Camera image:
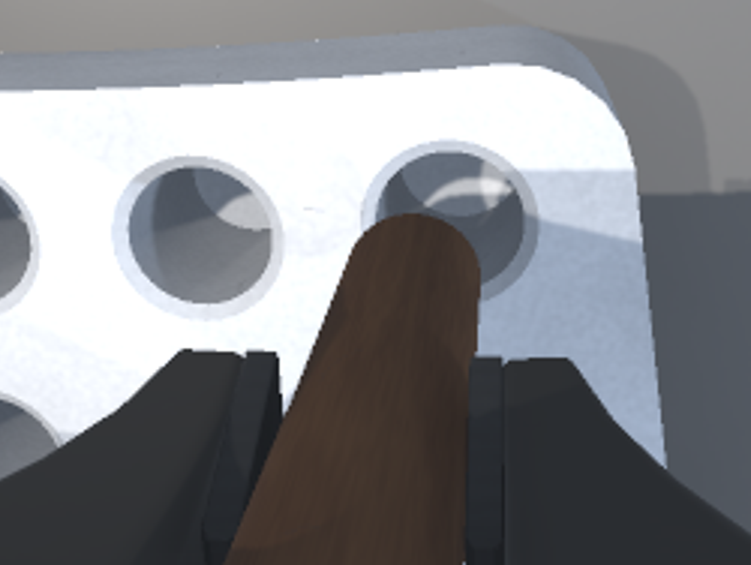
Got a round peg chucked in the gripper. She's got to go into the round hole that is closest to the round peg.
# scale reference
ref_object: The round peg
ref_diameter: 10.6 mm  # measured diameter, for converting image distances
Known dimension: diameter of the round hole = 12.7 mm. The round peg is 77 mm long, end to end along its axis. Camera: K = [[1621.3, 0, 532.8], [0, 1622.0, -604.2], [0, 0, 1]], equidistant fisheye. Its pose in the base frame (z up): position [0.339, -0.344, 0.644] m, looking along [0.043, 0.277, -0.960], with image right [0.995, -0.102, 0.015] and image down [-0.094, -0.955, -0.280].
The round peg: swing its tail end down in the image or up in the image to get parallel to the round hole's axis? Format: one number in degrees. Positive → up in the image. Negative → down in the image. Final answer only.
0
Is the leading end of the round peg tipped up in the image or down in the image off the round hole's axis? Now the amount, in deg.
0°
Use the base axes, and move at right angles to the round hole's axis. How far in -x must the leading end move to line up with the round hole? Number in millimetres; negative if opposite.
-2.7
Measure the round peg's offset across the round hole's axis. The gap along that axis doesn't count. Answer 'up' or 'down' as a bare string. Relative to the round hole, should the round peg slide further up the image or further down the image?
up
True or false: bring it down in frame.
False
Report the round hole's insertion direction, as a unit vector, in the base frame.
[0.00, 0.00, -1.00]
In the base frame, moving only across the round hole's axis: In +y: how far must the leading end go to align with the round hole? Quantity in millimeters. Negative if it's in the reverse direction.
1.9
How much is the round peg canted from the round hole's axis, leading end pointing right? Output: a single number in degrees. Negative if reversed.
0
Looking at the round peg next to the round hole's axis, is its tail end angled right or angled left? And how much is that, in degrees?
0°
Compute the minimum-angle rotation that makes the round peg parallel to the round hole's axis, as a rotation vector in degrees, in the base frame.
[0, 0, 0]
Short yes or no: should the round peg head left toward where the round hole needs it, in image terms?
No
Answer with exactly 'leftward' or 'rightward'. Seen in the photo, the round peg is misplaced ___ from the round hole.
leftward
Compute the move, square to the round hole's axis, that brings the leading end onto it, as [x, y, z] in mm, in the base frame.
[2.7, 1.9, 0.0]
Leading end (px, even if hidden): (414, 272)
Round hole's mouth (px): (449, 224)
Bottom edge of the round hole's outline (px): (449, 294)
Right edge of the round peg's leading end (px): (466, 273)
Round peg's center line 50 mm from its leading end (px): (361, 507)
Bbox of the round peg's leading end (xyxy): [361, 223, 466, 320]
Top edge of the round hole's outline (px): (449, 153)
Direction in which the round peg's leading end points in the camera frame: [-0.02, 0.28, 0.96]
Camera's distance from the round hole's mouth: 14.3 cm
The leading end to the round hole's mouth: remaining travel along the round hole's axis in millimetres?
Unclear from nearly end-on: probably 5 to 20 mm. A look from the side would settle it.
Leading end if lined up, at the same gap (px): (445, 247)
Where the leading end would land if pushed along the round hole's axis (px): (419, 248)
